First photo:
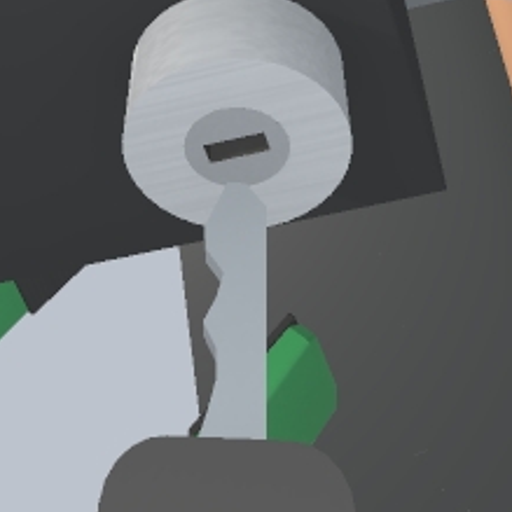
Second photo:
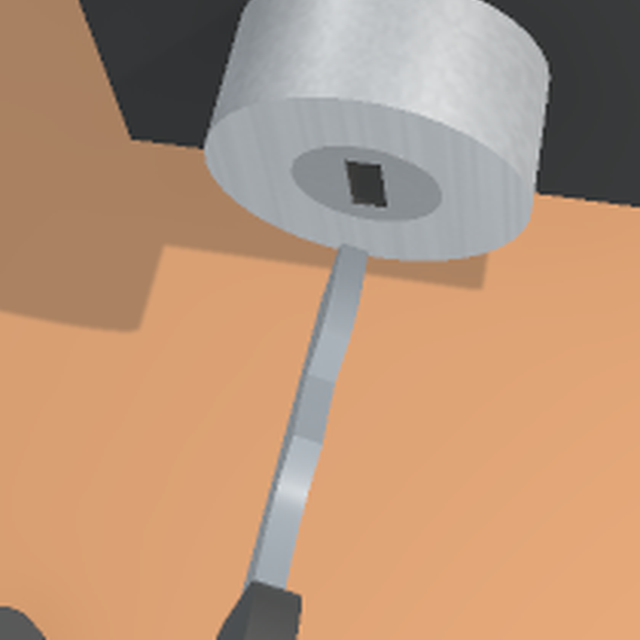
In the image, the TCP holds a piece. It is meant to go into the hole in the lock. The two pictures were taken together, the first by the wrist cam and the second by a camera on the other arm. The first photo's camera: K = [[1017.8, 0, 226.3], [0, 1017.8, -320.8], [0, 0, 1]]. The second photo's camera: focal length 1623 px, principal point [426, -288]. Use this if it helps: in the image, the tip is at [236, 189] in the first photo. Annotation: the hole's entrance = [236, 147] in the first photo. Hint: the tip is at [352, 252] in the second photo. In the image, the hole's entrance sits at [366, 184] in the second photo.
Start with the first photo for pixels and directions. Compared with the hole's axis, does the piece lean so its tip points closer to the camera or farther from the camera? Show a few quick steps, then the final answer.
If it were straight, the piece would be seen about 49° from end-on
It's seen about 52° from end-on
Its back end leans 52 - 49 = 3° farther from the camera, so its tip points closer to the camera
=> closer
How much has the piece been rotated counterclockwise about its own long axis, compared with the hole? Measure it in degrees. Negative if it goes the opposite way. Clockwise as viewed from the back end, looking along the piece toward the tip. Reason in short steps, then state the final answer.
Across its tip, its midline runs from [227, 189] to [245, 189]
Matched to the hole, that would run from [227, 191] to [245, 187]
So it's rolled about 18° clockwise
=> -18
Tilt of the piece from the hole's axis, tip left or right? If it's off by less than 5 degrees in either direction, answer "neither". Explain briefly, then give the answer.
Tip at [236, 189]
30 mm back along its center line: [227, 480]
If it were straight, that would be at [235, 471]
The difference has a component of 7.7 px left
At about 11.03 px/mm, that's 7.7 / 11.03 = 0.7 mm
Its back end leans asin(0.7 / 30) = 1° that way, so its tip points right
=> neither
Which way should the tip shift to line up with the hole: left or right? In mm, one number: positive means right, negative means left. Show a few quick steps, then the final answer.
Tip at [236, 189], hole at [236, 147]
Gap along the axis ≈ 6.1 mm
Pushed straight in, it lands at [236, 147]
Its miss has a component of 0.4 px left
Scale that way ≈ 8.13 px/mm
Offset = 0.4 / 8.13 = 0.0 mm
=> 0.0
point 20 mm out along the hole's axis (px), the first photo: [236, 302]
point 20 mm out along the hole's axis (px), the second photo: [316, 424]
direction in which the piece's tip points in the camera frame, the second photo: [0.21, -0.69, 0.69]
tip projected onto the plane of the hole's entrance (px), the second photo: [367, 184]
